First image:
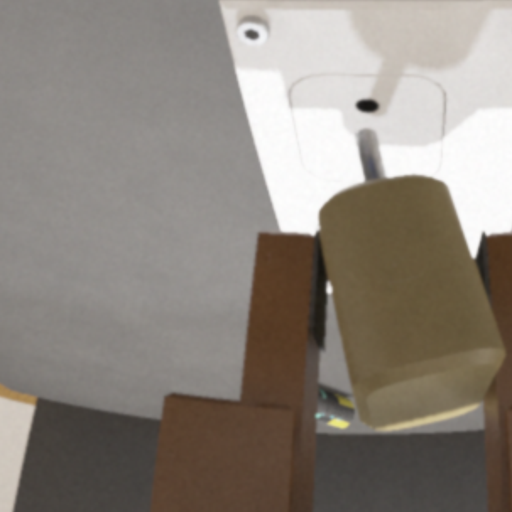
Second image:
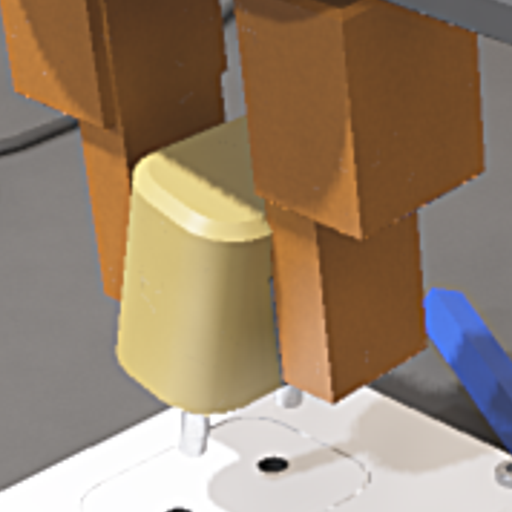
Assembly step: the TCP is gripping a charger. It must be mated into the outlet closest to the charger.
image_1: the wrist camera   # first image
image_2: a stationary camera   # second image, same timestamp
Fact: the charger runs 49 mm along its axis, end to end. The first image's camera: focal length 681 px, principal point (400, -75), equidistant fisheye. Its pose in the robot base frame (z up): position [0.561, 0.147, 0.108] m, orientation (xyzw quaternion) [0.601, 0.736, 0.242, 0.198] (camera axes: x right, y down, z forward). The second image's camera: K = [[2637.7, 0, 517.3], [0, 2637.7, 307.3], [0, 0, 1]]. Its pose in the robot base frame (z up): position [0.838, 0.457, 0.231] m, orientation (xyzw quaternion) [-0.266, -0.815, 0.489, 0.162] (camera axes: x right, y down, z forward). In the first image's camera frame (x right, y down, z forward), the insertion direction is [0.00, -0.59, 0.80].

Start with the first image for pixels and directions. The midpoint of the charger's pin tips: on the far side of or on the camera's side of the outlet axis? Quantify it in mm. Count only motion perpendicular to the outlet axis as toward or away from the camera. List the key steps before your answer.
The first image: leading end at (366, 161), outlet at (369, 134)
The second image: leading end at (240, 425), outlet at (226, 489)
Let g be the gap along the axis, d the offset away from the first image's camera, and s the offset to the right in the first image
s ≈ -0.3 mm
In the first image it looks 5.4 mm out along the axis: 0.81 g + 0.59 d = 5.4
In the second image it looks 9.2 mm out along the axis: 0.85 g - 0.32 d - 0.42 s = 9.2
Solving: g = 9.3 mm, d = -3.6 mm
Answer: camera's side, 3.6 mm
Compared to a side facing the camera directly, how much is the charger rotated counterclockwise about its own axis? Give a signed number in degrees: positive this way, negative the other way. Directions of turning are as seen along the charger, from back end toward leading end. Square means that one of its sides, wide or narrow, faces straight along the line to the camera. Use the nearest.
-5
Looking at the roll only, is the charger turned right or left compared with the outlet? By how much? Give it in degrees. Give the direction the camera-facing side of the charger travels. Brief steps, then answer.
Across its leading end, its midline runs from (355, 163) to (377, 159)
Matched to the outlet, that would run from (355, 163) to (377, 159)
So it's rolled about 0°
Answer: 0°
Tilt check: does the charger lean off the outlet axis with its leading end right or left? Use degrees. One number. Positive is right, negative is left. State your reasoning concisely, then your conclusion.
Leading end at (366, 161)
30 mm back along its center line: (402, 300)
If it were straight, that would be at (361, 303)
The difference has a component of 40.8 px right
At about 5.98 px/mm, that's 40.8 / 5.98 = 6.8 mm
Its back end leans asin(6.8 / 30) = 13° that way, so its leading end points left
Answer: -13
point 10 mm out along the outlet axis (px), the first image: (367, 174)
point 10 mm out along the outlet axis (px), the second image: (222, 431)
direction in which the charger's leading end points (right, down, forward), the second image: [-0.17, 0.78, 0.60]
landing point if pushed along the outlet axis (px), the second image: (243, 479)
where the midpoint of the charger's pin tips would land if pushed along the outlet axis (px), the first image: (367, 123)
